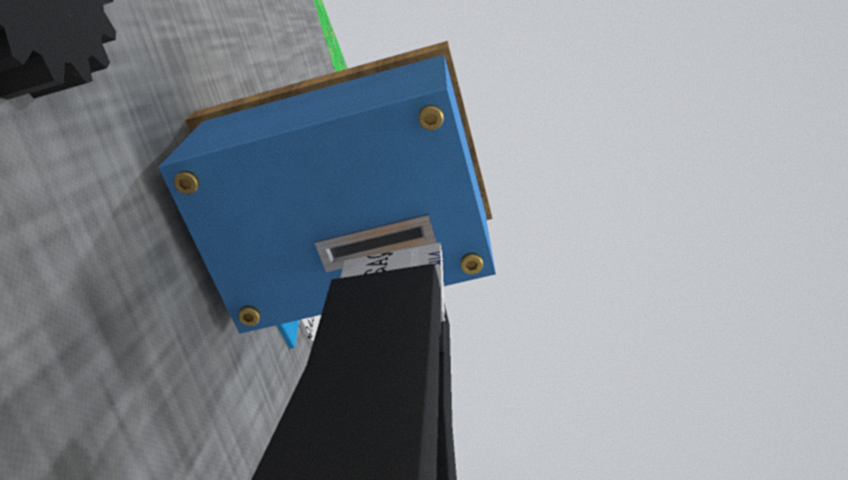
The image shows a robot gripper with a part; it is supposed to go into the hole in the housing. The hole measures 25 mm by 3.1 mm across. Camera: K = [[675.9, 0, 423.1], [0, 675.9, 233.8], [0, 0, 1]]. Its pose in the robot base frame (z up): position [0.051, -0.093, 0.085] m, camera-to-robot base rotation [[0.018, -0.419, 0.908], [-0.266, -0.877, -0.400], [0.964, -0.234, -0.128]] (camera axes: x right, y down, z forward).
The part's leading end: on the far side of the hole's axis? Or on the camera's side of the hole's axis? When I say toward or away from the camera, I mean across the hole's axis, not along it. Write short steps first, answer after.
Leading end at (393,254), hole at (375,244)
Gap along the axis ≈ 11.8 mm
Pushed straight in, it lands at (395,233)
Its miss has a component of 13.7 px towards the camera
Scale that way ≈ 3.37 px/mm
Offset = 13.7 / 3.37 = 4.1 mm
Answer: Camera's side
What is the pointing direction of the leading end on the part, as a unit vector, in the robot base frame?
[1.00, 0.02, -0.01]
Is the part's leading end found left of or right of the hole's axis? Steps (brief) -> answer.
Leading end at (393,254), hole at (375,244)
Gap along the axis ≈ 11.8 mm
Pushed straight in, it lands at (395,233)
Its miss has a component of 17.8 px right
Scale that way ≈ 3.82 px/mm
Offset = 17.8 / 3.82 = 4.7 mm
Answer: Right
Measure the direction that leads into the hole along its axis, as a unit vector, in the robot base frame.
[1.00, 0.04, 0.00]
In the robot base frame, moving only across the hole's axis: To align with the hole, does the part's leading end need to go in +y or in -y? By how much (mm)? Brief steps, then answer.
Move right ≈ -4.7 mm, along [0.02, -0.39, 0.92]
Move away from the camera ≈ 4.1 mm, along [0.04, -0.92, -0.39]
y: -4.7 × -0.39 + 4.1 × -0.92 = -1.9 mm
Answer: -y, 1.9 mm
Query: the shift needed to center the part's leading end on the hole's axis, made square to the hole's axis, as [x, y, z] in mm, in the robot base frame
[0.1, -1.9, -5.9]
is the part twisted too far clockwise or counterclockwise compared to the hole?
clockwise
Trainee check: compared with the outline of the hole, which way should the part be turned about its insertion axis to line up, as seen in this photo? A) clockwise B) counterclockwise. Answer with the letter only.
B
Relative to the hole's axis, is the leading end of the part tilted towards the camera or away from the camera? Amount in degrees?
Away, 2°
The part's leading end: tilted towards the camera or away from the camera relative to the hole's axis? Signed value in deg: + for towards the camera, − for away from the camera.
-2
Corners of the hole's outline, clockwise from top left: (329,250), (420,228), (423,238), (333,260)
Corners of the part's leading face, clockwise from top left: (344,259), (440,242), (441,249), (346,267)
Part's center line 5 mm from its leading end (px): (392,264)
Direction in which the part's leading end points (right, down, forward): [0.01, -0.43, 0.90]
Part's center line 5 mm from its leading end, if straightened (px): (392,265)
